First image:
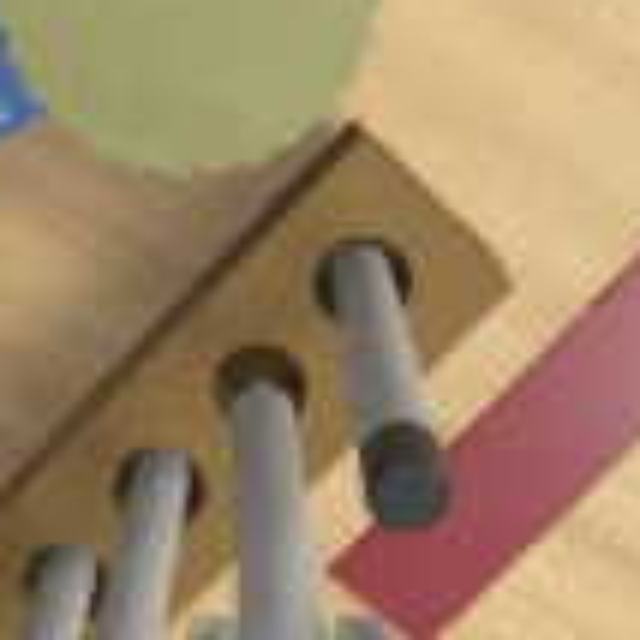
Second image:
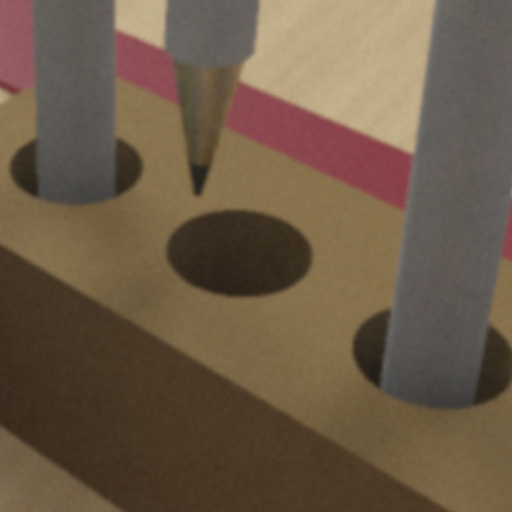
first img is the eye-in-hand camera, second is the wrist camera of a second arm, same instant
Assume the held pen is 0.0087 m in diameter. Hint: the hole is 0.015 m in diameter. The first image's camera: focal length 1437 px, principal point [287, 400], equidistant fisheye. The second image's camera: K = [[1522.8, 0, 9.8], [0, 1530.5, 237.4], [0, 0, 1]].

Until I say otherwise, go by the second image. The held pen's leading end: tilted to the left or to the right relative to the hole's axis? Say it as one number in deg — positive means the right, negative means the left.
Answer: -2
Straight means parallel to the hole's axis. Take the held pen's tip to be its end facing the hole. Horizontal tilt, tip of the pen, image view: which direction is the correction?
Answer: Right
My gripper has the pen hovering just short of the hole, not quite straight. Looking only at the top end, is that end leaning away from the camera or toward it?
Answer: Away from the camera.
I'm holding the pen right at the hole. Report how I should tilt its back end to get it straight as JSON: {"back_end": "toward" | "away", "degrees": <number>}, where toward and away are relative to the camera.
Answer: {"back_end": "toward", "degrees": 3}
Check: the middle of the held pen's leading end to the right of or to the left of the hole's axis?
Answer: Left
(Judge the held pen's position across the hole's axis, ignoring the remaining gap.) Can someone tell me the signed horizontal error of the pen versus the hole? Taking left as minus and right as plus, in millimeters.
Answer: -4.5 mm
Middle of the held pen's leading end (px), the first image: [258, 375]
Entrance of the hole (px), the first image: [258, 389]
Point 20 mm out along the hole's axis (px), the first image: [256, 432]
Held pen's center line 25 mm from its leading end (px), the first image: [264, 437]
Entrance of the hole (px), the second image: [239, 252]
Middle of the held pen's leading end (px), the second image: [197, 193]
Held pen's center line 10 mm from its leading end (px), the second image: [204, 105]
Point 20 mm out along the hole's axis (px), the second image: [249, 83]
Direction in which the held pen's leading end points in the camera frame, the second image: [0.00, 0.83, 0.56]
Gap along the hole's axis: 7.2 mm
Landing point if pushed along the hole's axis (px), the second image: [195, 251]
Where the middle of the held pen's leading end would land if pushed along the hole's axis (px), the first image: [259, 361]
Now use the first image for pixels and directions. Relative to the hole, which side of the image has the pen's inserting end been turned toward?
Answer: Left
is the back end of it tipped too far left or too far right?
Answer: right
